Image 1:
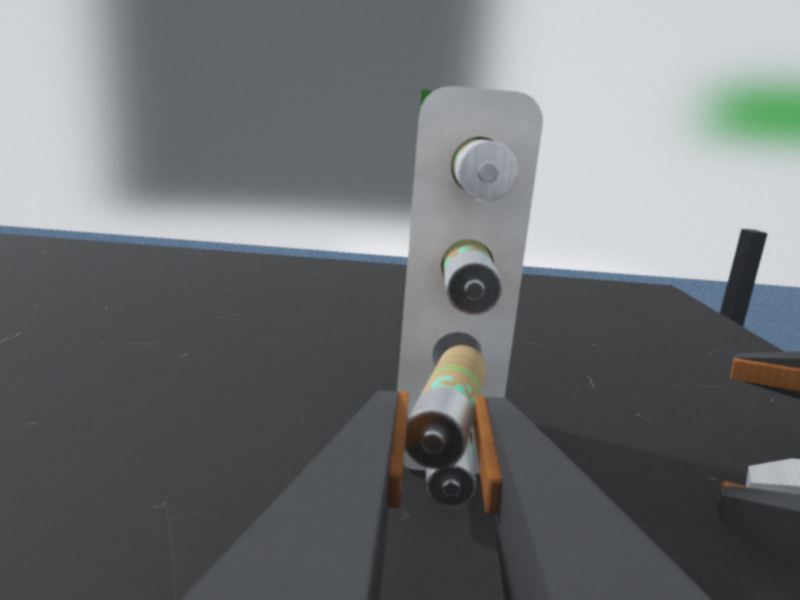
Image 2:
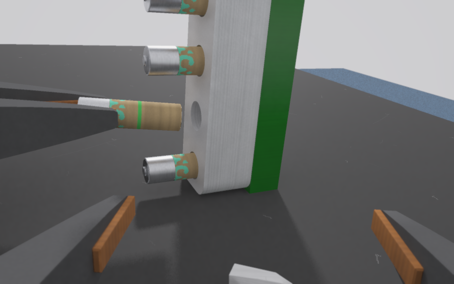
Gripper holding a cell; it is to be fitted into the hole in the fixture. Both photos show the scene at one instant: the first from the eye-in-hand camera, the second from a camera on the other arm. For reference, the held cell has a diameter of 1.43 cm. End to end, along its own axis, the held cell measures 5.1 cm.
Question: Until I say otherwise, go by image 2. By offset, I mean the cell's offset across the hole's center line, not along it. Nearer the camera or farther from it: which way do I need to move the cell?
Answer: Farther from it.
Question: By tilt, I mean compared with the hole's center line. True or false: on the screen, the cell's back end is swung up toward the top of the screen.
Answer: True
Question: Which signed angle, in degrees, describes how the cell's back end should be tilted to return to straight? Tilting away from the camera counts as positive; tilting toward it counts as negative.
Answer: -9°
